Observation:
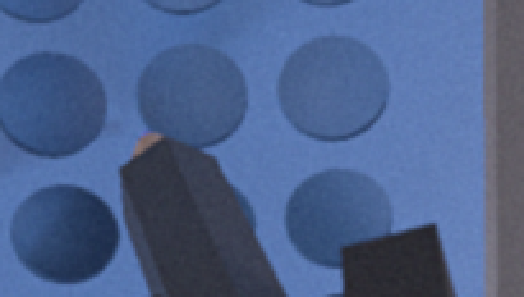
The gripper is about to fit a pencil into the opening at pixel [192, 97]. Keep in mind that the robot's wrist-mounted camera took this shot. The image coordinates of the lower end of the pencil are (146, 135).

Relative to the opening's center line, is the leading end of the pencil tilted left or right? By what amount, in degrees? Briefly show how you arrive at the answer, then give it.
Leading end at (146, 135)
30 mm back along its center line: (191, 238)
If it were straight, that would be at (136, 253)
The difference has a component of 53.4 px right
At about 10.95 px/mm, that's 53.4 / 10.95 = 4.9 mm
Its rear end leans asin(4.9 / 30) = 9° that way, so its leading end points left
Answer: left, 9°

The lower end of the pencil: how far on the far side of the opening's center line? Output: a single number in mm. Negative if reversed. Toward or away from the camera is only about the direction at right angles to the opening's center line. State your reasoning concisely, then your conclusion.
Leading end at (146, 135), opening at (192, 97)
Gap along the axis ≈ 3.1 mm
Pushed straight in, it lands at (147, 125)
Its miss has a component of 30.4 px to the far side
Scale that way ≈ 8.89 px/mm
Offset = 30.4 / 8.89 = 3.4 mm
Answer: 3.4

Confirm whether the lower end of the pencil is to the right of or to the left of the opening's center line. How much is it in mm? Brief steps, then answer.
Leading end at (146, 135), opening at (192, 97)
Gap along the axis ≈ 3.1 mm
Pushed straight in, it lands at (147, 125)
Its miss has a component of 43.4 px left
Scale that way ≈ 9.43 px/mm
Offset = 43.4 / 9.43 = 4.6 mm
Answer: left, 4.6 mm

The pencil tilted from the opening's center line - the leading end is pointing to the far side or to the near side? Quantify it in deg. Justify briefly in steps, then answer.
Leading end at (146, 135)
30 mm back along its center line: (191, 238)
If it were straight, that would be at (136, 253)
The difference has a component of 16.3 px to the near side
At about 9.99 px/mm, that's 16.3 / 9.99 = 1.6 mm
Its rear end leans asin(1.6 / 30) = 3° that way, so its leading end points to the far side
Answer: far side, 3°
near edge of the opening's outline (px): (195, 43)
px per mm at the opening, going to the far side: 8.9
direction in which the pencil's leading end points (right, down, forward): [-0.20, -0.40, 0.89]
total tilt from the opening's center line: 10°
